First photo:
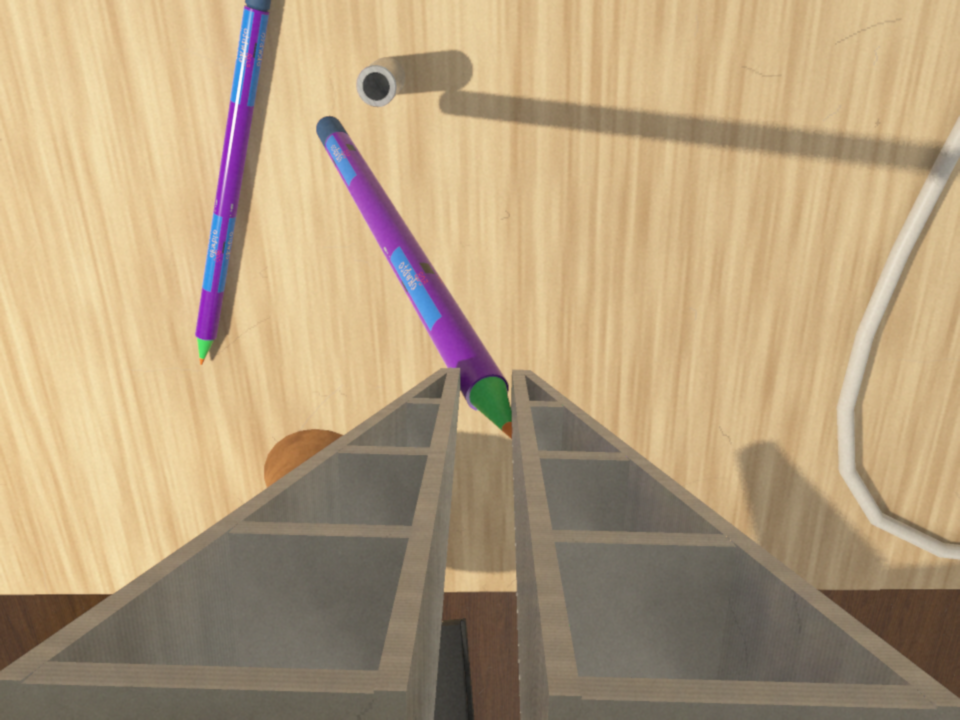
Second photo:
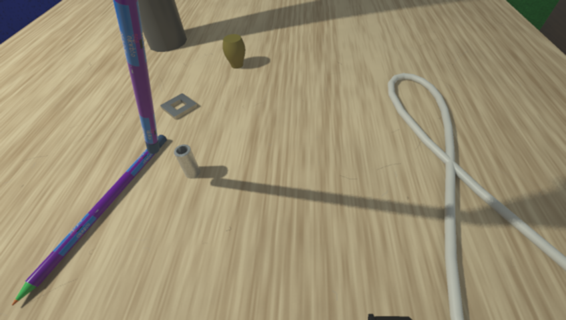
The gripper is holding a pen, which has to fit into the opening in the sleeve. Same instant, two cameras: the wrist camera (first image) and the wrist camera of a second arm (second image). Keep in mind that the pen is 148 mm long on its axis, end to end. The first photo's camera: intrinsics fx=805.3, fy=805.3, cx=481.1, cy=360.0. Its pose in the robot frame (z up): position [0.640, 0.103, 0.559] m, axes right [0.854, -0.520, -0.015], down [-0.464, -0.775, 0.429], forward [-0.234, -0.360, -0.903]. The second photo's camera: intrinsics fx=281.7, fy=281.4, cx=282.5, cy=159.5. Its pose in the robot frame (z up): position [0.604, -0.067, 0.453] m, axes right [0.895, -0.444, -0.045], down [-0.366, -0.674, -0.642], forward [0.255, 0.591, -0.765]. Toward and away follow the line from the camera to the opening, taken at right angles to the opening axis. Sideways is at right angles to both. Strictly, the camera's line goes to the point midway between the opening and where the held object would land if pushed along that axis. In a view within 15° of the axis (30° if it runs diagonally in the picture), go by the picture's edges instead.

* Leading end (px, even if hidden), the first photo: (328, 127)
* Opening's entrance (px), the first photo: (376, 86)
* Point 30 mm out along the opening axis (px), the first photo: (361, 99)
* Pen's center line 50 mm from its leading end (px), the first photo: (368, 195)
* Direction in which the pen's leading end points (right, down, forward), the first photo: [-0.35, -0.56, 0.75]
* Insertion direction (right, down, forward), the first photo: [0.01, -0.43, 0.90]
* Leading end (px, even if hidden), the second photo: (153, 149)
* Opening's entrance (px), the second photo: (182, 150)
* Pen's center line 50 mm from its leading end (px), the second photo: (145, 106)
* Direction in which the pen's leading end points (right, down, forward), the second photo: [-0.30, 0.43, 0.85]
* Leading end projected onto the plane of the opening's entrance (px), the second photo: (159, 160)
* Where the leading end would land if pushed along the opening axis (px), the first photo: (335, 121)
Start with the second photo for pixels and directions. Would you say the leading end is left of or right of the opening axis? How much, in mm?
Left, 17.0 mm
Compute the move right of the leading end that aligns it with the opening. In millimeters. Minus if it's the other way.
+17.0
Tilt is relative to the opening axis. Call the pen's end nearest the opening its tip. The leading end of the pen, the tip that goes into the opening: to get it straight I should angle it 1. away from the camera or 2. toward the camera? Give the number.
2
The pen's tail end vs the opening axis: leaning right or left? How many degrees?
Right, 10 degrees
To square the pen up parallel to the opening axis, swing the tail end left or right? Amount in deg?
Left, 10 degrees
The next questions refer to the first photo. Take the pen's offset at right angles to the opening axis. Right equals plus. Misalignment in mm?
-13.4 mm
